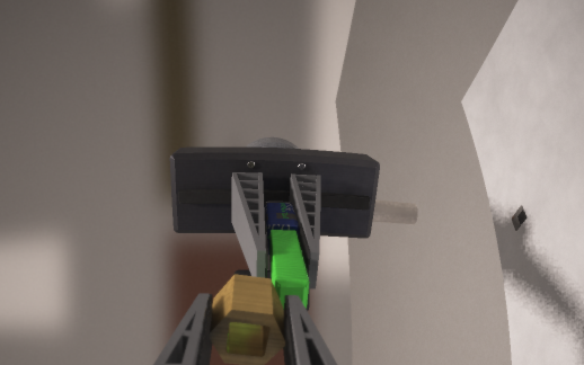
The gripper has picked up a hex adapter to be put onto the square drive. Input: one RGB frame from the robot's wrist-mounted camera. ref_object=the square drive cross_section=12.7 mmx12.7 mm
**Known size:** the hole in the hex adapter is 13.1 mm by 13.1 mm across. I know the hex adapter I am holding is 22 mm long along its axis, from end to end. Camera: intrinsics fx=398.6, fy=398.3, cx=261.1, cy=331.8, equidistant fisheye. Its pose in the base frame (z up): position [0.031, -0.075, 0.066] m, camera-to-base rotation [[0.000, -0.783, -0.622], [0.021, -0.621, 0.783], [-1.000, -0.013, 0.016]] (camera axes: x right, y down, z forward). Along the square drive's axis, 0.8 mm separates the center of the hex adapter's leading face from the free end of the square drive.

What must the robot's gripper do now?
Tilt the hex adapter's back end 3° towards the camera, pivoting on its leading end. Turn it 7° counterclockwise, as seen from its back end. Move the hex adapter 16 mm right. Then push it straight on.
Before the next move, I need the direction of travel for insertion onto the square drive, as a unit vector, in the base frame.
[-0.07, 1.00, 0.03]
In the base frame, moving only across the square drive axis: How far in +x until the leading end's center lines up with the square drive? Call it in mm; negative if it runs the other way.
1
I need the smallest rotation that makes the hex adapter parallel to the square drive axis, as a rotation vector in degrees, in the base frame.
[0, 0, 3]
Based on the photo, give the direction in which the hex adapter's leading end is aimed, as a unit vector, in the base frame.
[-0.01, 1.00, 0.03]
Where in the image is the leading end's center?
(248, 302)
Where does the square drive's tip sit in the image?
(291, 297)
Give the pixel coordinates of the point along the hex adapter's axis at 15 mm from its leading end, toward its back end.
(247, 326)
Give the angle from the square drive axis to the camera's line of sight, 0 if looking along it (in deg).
30
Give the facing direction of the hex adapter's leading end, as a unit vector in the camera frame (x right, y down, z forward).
[-0.01, -0.61, 0.79]
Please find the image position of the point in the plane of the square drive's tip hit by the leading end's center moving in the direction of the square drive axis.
(248, 300)
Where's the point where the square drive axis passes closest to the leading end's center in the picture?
(291, 298)
